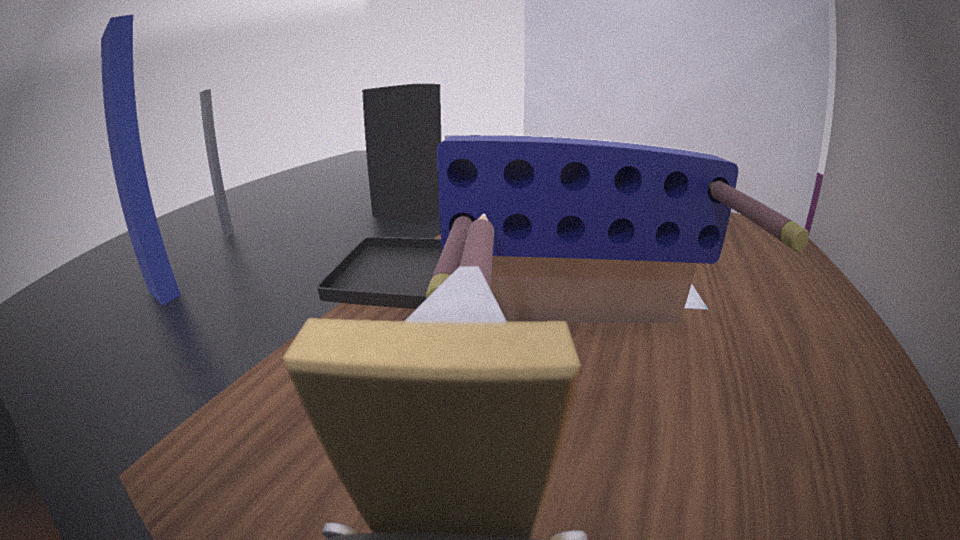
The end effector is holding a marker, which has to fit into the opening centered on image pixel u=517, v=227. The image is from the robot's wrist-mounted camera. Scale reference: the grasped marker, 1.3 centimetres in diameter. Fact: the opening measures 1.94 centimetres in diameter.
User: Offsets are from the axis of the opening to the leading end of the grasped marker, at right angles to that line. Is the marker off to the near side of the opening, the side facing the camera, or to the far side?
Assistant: near
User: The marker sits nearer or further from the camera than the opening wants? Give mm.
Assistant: Nearer, 14.9 mm.
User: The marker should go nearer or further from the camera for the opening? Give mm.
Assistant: Further, 14.9 mm.
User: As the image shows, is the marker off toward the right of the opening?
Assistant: No
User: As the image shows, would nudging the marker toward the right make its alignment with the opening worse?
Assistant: No
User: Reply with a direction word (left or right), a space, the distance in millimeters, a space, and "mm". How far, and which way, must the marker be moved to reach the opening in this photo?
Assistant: right 21.0 mm
